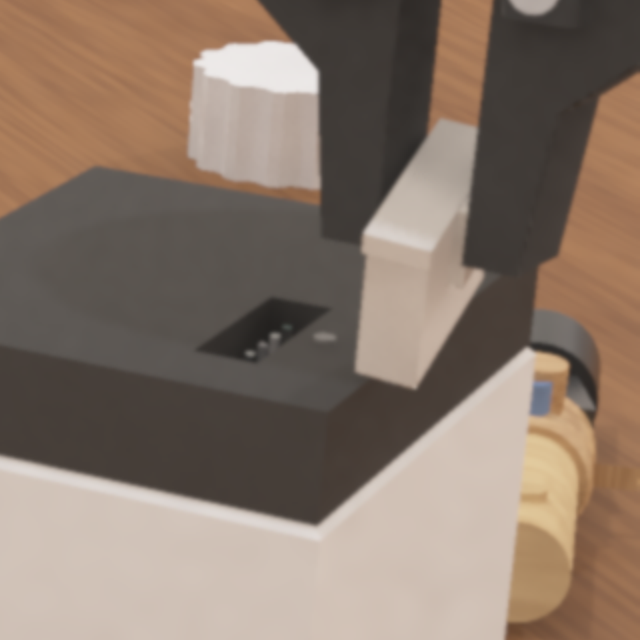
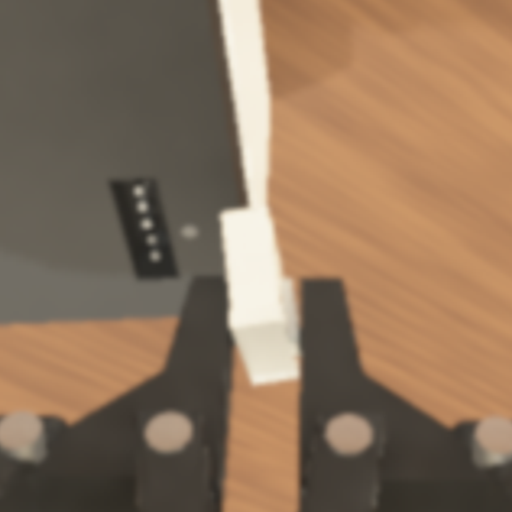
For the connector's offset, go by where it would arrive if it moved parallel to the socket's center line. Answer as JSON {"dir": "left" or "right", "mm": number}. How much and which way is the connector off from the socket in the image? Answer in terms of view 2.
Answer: {"dir": "right", "mm": 14.2}

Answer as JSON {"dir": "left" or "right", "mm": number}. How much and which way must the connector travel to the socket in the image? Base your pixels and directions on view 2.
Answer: {"dir": "left", "mm": 14.2}

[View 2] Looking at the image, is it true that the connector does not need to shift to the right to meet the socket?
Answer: Yes

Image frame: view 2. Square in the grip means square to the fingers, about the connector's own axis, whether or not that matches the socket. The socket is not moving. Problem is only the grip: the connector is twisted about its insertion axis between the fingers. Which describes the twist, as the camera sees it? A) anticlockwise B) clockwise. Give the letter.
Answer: A

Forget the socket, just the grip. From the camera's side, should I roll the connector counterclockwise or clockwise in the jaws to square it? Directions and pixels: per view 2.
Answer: clockwise

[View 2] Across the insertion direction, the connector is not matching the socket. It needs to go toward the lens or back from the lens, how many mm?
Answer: Back from the lens, 3.4 mm.

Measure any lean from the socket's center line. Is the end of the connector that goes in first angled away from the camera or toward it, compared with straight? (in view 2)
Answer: toward

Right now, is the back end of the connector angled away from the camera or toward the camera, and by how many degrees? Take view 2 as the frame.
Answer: Away from the camera, 16 degrees

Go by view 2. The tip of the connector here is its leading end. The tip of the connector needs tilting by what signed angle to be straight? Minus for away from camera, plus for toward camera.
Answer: -16°

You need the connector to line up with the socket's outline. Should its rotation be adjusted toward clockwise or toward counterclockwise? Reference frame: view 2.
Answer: It should be adjusted toward clockwise.

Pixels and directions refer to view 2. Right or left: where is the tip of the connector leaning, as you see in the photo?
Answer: left

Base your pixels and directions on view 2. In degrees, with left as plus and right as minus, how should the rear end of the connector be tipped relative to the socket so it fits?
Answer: +10°
